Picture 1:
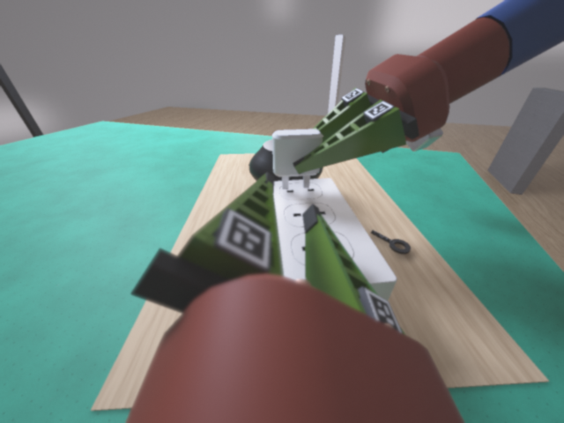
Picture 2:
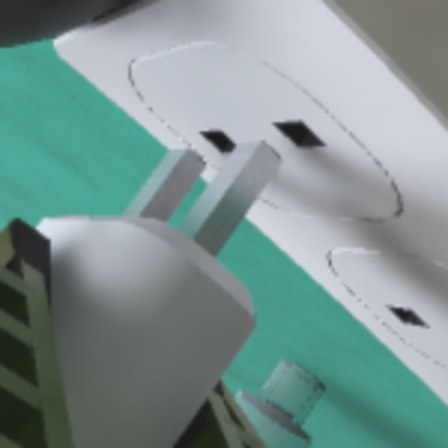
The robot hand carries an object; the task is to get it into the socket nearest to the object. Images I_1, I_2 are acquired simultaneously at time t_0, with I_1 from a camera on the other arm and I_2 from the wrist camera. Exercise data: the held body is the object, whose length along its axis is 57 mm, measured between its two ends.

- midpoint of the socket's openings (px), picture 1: (300, 190)
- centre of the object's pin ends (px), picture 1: (295, 188)
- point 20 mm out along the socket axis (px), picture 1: (301, 173)
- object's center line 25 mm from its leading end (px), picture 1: (296, 165)
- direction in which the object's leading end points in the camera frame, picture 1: [0.01, 0.83, 0.56]
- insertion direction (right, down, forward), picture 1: [0.01, 0.82, 0.57]
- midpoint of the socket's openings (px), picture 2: (257, 138)
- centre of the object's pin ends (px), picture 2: (223, 152)
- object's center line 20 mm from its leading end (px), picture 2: (141, 267)
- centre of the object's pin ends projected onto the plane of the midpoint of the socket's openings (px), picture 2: (235, 136)
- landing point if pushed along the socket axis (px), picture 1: (295, 190)

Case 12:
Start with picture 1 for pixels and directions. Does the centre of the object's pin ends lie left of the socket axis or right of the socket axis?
left

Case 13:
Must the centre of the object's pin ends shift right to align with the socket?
yes

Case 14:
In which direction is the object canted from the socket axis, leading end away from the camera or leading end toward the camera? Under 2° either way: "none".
none

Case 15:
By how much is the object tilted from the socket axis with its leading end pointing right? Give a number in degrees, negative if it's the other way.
0

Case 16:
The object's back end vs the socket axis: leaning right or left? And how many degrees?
0°

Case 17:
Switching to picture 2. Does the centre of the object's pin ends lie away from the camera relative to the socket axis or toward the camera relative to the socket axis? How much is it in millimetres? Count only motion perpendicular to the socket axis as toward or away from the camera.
away, 4.7 mm
